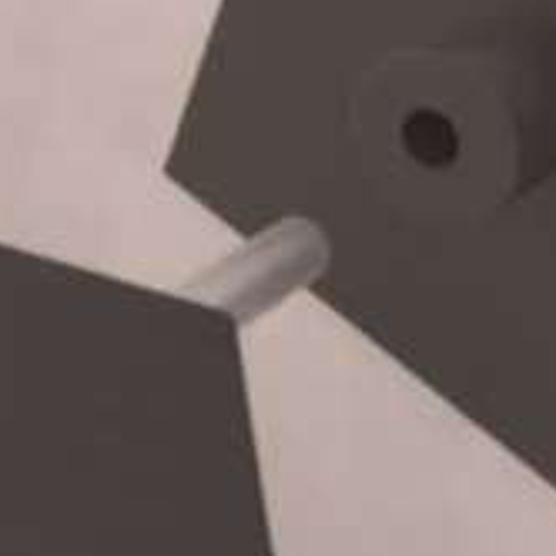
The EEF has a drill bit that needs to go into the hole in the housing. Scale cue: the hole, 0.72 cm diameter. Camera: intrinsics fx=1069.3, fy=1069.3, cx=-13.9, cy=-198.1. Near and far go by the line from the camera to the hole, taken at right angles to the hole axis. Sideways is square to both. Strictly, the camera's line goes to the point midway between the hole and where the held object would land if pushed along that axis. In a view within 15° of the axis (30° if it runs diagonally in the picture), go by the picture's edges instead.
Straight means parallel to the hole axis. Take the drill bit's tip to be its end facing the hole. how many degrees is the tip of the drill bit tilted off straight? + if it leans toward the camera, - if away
-11°
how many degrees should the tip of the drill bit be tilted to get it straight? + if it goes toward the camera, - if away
+11°
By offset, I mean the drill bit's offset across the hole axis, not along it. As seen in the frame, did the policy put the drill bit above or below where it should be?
Below
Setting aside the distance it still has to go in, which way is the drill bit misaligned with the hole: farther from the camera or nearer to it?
Farther
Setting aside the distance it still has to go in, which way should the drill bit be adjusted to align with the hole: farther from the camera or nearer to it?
Nearer
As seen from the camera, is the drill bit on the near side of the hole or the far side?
far
